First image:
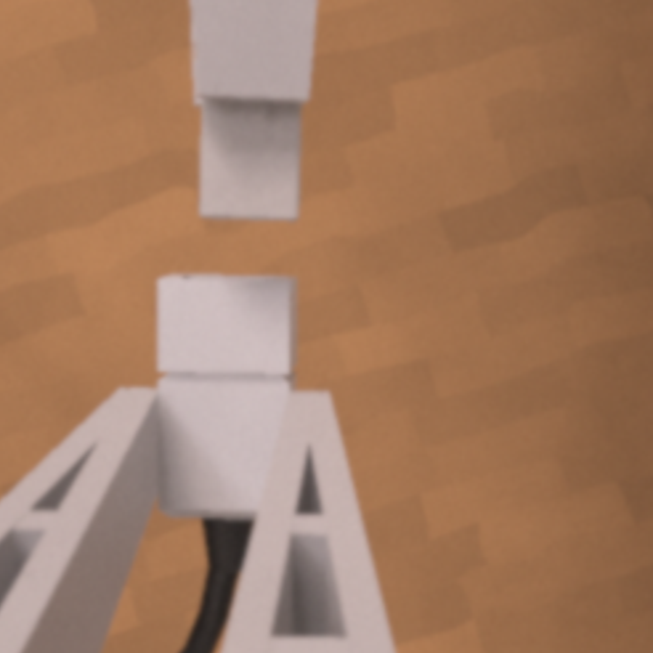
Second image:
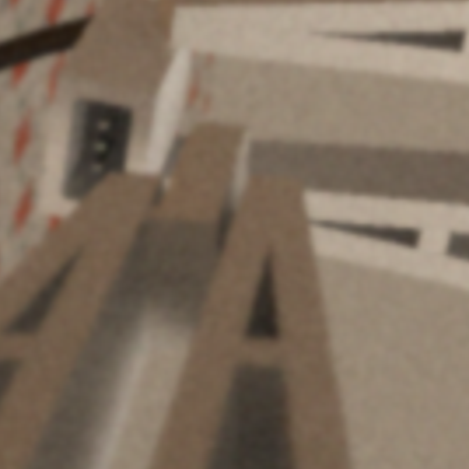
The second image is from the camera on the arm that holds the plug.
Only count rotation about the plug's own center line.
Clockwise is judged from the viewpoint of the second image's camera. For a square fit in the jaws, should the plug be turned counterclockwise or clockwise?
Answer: counterclockwise
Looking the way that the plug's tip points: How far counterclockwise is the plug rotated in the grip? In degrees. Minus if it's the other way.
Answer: -3
